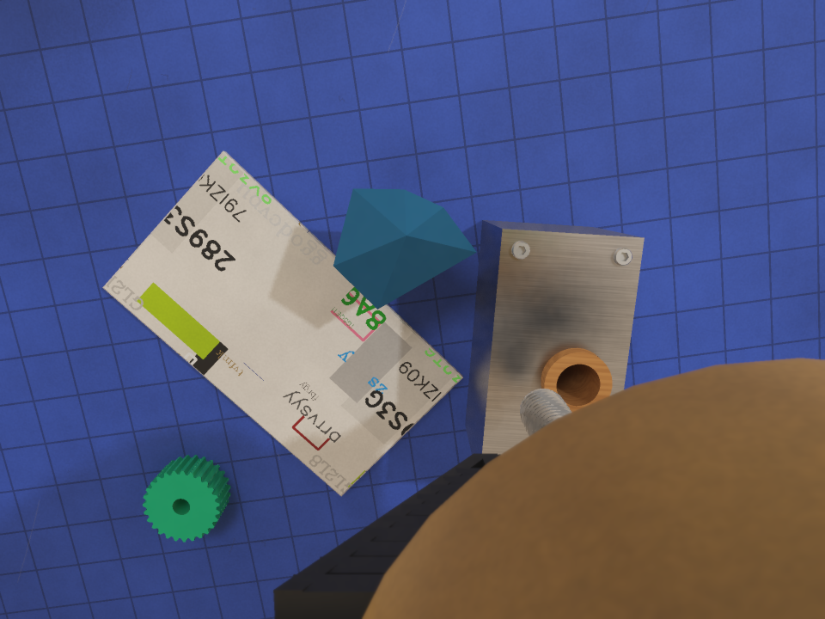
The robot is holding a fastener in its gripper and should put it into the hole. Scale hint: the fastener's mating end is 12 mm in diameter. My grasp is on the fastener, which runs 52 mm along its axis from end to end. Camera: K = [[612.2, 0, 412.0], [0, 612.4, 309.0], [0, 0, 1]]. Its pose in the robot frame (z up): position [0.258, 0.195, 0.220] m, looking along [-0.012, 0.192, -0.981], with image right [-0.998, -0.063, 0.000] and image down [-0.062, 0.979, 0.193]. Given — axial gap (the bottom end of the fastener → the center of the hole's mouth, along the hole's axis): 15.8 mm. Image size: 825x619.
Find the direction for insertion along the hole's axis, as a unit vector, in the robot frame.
[0.00, 0.00, -1.00]

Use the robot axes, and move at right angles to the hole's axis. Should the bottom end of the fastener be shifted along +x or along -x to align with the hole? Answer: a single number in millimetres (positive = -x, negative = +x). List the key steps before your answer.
Move right ≈ 13.5 mm, along [-1.00, -0.06, 0.00]
Move toward the bottom of the picture ≈ -1.4 mm, along [-0.06, 1.00, 0.00]
x: 13.5 × -1.0 + -1.4 × -0.06 = -13.4 mm
Answer: 13.4

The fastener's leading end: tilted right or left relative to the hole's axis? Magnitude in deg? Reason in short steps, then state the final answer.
Leading end at (541, 409)
10 mm back along its center line: (550, 424)
If it were straight, that would be at (550, 424)
The difference has a component of 0.0 px left
At about 4.14 px/mm, that's 0.0 / 4.14 = 0.0 mm
Its back end leans asin(0.0 / 10) = 0° that way
Answer: 0°

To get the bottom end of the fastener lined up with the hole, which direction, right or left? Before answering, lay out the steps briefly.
Leading end at (541, 409), hole at (578, 385)
Gap along the axis ≈ 15.8 mm
Pushed straight in, it lands at (530, 389)
Its miss has a component of 47.8 px left
Scale that way ≈ 3.54 px/mm
Offset = 47.8 / 3.54 = 13.5 mm
Answer: Right

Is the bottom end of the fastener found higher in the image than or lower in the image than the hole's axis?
Lower

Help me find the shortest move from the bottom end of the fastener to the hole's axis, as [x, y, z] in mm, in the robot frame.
[-13.4, -2.2, 0.0]

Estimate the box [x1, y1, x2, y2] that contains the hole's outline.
[556, 364, 600, 405]

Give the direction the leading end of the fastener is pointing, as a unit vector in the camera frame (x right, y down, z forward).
[0.00, -0.19, 0.98]

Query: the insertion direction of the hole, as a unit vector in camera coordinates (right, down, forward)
[0.00, -0.19, 0.98]

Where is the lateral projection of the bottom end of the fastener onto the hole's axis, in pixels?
(594, 404)
